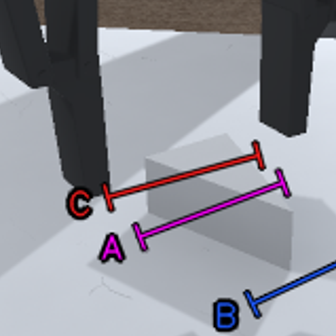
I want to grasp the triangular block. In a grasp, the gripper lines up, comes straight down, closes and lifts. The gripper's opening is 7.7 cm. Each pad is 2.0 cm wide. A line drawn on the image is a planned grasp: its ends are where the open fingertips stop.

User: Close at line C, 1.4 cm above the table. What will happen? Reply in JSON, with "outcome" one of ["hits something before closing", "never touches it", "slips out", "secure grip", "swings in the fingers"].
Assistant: {"outcome": "secure grip"}
